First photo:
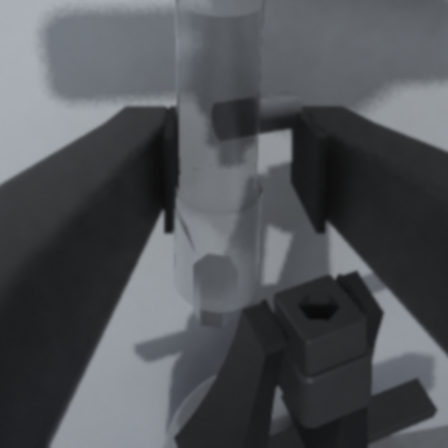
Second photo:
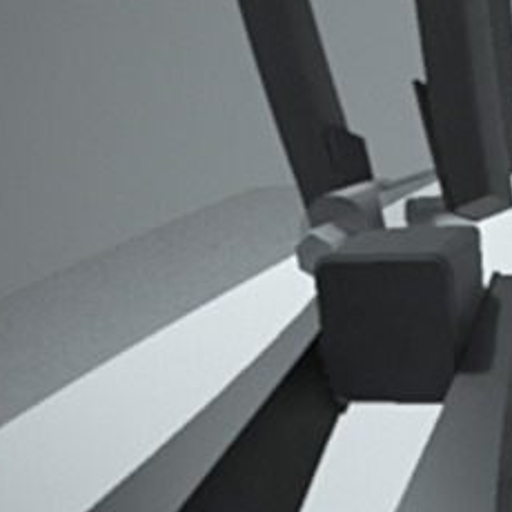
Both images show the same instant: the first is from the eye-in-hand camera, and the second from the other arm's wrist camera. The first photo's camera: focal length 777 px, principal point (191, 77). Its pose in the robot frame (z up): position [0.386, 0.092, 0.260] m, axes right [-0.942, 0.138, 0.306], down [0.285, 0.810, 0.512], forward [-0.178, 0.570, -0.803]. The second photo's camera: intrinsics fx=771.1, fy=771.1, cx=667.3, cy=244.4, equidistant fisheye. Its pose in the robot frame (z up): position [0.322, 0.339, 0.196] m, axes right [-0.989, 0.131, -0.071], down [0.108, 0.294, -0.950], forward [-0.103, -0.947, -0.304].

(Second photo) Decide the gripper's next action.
Tilt the grasped component's back end 6° left, pivoting on its tip. Roll it 3° counterclockwise, as seen from its back end. Shift the grasped component 24.2 mm right and 1.1 mm down in the image. Then slide it straight in.
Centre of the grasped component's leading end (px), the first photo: (214, 313)
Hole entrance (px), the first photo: (318, 306)
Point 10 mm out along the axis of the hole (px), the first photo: (318, 271)
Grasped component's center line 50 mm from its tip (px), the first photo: (218, 90)
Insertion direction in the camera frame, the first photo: [0.09, 0.87, 0.48]
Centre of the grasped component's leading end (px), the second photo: (314, 256)
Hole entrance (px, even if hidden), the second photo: (436, 278)
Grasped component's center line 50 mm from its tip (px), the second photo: (419, 208)
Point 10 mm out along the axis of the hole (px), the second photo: (451, 262)
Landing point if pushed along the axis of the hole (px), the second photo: (289, 271)
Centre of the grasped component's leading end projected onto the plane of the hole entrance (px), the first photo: (218, 349)

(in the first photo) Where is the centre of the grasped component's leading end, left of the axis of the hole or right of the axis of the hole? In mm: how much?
Left, 21.6 mm

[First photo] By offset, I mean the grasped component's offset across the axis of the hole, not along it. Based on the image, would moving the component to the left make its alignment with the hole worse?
Yes
